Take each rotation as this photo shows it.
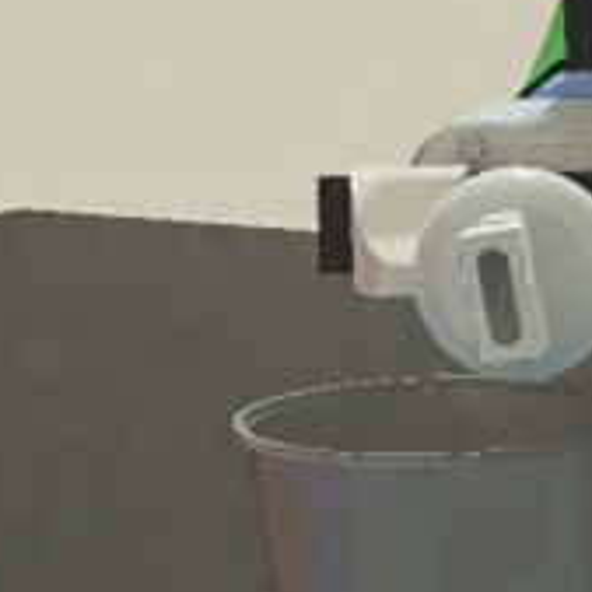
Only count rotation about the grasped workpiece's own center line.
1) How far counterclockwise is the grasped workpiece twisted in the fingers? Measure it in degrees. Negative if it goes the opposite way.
9
